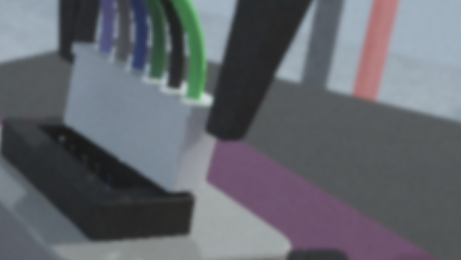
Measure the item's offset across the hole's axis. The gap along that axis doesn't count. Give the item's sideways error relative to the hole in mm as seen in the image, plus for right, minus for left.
+7.6 mm
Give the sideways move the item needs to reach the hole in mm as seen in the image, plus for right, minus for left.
-7.6 mm
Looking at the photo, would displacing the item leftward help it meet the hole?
Yes
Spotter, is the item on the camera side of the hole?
Yes
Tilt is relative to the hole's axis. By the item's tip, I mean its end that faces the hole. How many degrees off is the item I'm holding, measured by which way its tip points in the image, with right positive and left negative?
-5°
